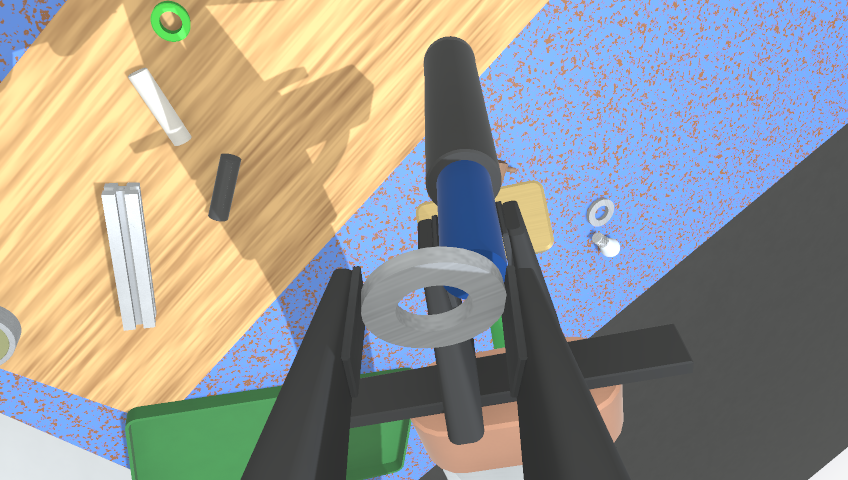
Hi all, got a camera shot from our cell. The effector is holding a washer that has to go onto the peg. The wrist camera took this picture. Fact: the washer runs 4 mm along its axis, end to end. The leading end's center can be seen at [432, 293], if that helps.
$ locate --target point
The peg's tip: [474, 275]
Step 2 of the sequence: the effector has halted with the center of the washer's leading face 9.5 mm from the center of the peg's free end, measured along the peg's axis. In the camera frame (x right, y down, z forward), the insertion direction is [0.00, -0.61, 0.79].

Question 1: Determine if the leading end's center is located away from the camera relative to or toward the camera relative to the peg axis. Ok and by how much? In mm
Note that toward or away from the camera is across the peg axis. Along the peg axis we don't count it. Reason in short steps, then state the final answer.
Leading end at [432, 293], peg at [474, 275]
Gap along the axis ≈ 9.5 mm
Pushed straight on, it lands at [431, 262]
Its miss has a component of 15.6 px toward the camera
Scale that way ≈ 3.42 px/mm
Offset = 15.6 / 3.42 = 4.6 mm
=> 4.6 mm toward
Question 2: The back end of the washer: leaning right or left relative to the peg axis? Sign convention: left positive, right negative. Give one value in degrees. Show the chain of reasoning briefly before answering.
Leading end at [432, 293]
10 mm back along its center line: [438, 334]
If it were straight, that would be at [433, 329]
The difference has a component of 4.3 px right
At about 5.24 px/mm, that's 4.3 / 5.24 = 0.8 mm
Its back end leans asin(0.8 / 10) = 5° that way, so its leading end points left
=> -5
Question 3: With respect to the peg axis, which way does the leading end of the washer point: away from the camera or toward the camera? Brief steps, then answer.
Leading end at [432, 293]
10 mm back along its center line: [438, 334]
If it were straight, that would be at [433, 329]
The difference has a component of 6.3 px away from the camera
At about 3.59 px/mm, that's 6.3 / 3.59 = 1.8 mm
Its back end leans asin(1.8 / 10) = 10° that way, so its leading end points toward the camera
=> toward
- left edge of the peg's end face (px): [440, 277]
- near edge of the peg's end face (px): [473, 249]
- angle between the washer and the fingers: 7°
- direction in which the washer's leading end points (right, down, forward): [-0.10, -0.74, 0.67]
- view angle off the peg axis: 42°
